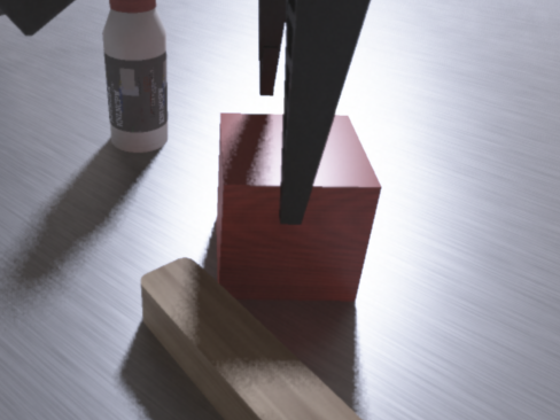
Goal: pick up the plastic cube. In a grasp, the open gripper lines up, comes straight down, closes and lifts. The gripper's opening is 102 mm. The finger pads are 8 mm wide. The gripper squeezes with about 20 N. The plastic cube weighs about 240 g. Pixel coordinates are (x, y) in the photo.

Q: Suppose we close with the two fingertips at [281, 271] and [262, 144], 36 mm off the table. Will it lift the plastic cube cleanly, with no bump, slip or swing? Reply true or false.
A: true
